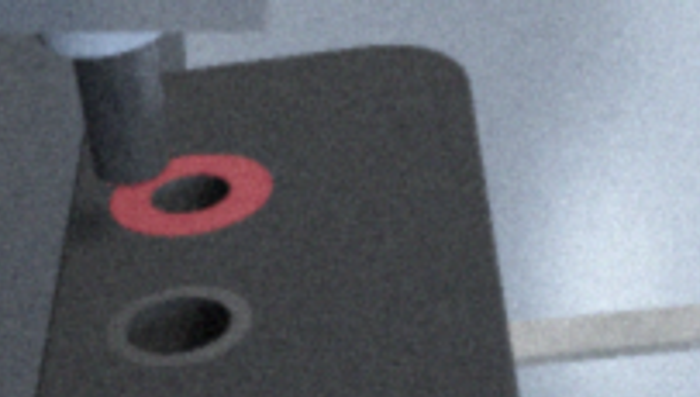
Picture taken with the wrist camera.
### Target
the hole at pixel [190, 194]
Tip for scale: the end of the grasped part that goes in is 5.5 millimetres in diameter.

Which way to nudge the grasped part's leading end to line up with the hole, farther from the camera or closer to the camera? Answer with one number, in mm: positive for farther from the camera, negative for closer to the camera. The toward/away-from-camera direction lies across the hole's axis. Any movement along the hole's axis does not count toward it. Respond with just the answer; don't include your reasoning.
5
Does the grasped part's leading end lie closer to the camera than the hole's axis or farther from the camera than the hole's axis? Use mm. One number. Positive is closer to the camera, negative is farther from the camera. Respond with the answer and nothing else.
5
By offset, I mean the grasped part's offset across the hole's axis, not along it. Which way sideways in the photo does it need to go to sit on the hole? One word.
right
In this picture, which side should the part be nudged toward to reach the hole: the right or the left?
It should be nudged toward the right.
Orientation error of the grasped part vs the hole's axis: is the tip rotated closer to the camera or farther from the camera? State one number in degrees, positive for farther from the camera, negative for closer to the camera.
6
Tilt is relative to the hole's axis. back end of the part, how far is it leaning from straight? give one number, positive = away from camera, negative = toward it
-6°
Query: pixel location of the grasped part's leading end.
(134, 172)
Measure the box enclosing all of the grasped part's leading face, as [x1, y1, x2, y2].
[107, 156, 161, 188]
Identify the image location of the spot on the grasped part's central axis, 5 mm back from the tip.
(122, 104)
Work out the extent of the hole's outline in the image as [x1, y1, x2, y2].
[149, 174, 231, 215]
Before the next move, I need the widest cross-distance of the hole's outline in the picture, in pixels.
83 px
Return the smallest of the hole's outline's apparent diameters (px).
39 px
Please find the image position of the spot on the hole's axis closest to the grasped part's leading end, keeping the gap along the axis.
(182, 128)
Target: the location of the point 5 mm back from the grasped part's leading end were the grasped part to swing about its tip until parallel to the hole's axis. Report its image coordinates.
(123, 100)
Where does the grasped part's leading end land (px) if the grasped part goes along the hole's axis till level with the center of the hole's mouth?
(144, 238)
